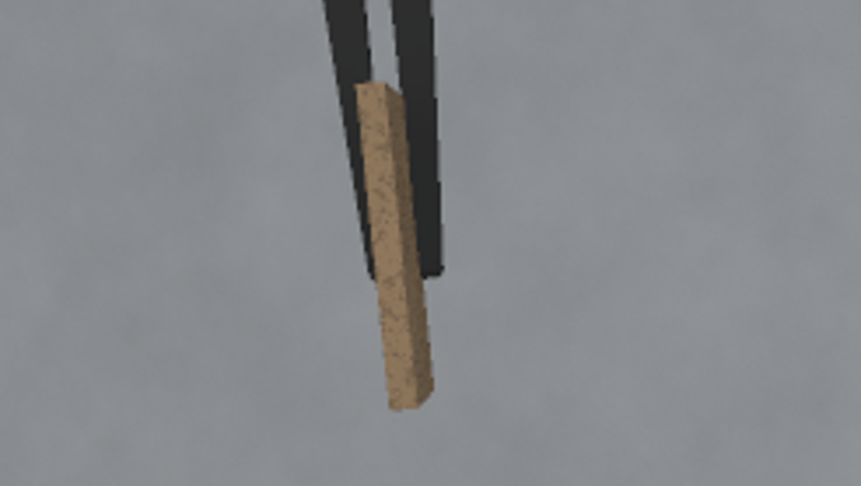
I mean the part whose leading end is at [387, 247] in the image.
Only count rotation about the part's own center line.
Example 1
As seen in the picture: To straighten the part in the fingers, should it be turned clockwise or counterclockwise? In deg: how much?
1 deg counterclockwise

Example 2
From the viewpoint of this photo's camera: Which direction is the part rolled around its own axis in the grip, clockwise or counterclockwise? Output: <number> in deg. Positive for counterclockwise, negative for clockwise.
-1
